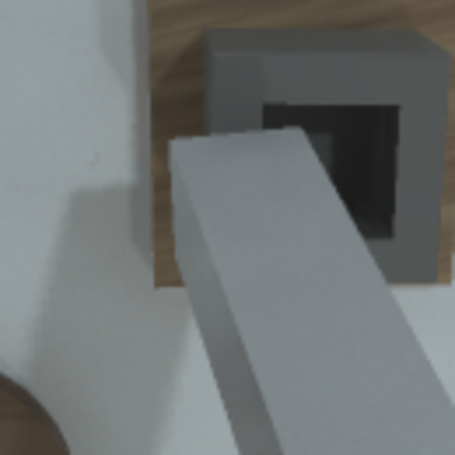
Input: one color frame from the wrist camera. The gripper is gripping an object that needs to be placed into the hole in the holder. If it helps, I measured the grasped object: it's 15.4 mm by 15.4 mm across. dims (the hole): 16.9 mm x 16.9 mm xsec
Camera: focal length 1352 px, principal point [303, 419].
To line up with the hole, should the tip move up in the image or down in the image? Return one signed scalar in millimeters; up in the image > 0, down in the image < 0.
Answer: 0.2
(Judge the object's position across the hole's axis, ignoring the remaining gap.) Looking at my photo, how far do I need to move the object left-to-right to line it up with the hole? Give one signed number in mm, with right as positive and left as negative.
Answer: +12.1 mm
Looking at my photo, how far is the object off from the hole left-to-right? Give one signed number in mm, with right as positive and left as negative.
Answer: -12.1 mm
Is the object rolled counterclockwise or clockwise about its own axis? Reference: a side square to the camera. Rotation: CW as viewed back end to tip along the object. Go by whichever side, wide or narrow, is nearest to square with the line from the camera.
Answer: Clockwise
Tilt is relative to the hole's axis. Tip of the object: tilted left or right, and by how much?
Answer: Left by 8°
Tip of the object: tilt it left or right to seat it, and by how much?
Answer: Right by 8°
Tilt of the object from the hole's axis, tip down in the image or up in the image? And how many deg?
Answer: 14° up
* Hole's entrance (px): [329, 173]
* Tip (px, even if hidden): [235, 189]
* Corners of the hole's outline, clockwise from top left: [262, 104], [400, 104], [393, 239], [260, 240]
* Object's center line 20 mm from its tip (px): [271, 275]
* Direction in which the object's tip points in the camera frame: [-0.23, -0.59, 0.77]
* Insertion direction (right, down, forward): [-0.11, -0.39, 0.91]
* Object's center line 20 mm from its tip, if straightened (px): [247, 234]
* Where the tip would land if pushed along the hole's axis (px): [231, 176]
